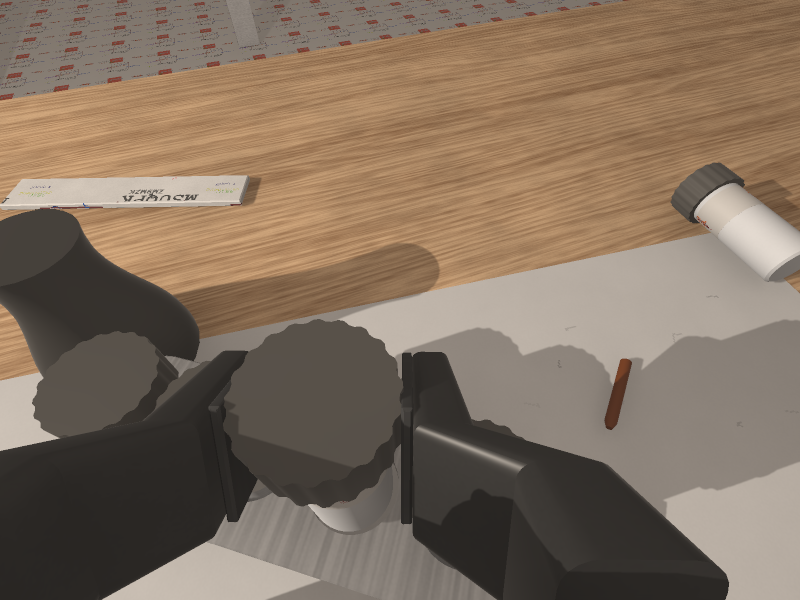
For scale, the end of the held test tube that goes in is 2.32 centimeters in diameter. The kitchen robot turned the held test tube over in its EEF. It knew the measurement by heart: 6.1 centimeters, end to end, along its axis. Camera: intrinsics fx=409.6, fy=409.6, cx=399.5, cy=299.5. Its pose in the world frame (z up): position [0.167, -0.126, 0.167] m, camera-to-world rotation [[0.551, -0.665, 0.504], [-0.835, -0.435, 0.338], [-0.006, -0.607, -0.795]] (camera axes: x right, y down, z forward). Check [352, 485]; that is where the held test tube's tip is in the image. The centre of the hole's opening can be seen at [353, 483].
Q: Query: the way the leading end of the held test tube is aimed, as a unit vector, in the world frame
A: [0.00, 0.00, -1.00]

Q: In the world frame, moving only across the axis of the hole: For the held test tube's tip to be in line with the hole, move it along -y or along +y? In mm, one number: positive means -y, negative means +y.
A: -0.8

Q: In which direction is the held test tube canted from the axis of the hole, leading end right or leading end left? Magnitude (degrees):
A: right, 0.1 degrees

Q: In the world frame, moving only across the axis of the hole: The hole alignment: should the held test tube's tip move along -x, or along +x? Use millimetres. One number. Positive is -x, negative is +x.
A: -1.2

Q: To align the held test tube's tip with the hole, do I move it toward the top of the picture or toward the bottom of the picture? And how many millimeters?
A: up, 1.4 mm
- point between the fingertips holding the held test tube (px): [335, 401]
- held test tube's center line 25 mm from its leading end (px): [341, 458]
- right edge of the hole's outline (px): [398, 483]
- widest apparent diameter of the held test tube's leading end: 81 px
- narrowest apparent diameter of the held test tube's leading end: 73 px
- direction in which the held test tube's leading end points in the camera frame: [0.01, 0.61, 0.79]

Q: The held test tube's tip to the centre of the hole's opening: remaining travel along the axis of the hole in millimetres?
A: Can't tell exactly from nearly end-on: probably 0 to 8 mm. A look from the side would help.
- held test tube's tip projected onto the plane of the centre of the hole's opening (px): [353, 488]
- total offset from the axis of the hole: 1.4 mm
